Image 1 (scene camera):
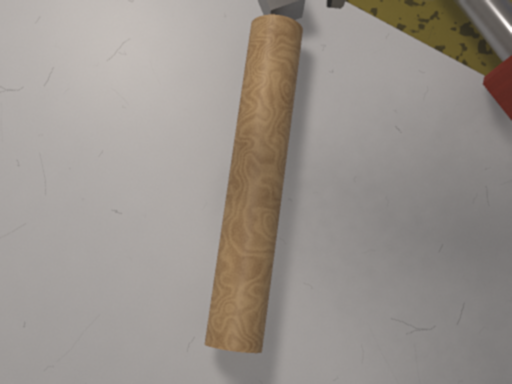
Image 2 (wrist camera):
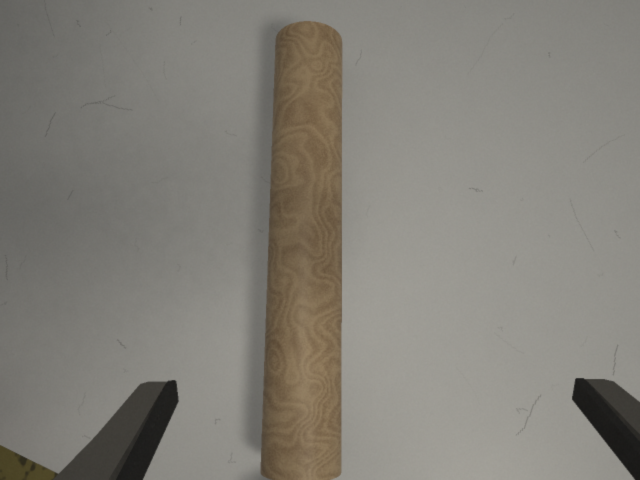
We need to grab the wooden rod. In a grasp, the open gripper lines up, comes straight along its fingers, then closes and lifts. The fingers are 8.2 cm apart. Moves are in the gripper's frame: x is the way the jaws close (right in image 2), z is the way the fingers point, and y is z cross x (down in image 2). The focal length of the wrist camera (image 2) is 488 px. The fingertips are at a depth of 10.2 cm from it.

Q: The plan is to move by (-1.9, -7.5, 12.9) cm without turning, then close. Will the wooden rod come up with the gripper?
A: No

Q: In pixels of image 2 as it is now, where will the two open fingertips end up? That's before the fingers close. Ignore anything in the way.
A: (201, 49) and (399, 46)

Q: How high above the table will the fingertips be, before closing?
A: 5.0 cm

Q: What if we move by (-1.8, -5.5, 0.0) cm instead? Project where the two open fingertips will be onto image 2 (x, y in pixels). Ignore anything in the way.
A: (46, 122) and (515, 116)

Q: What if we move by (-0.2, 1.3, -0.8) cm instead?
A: (163, 472) and (572, 470)
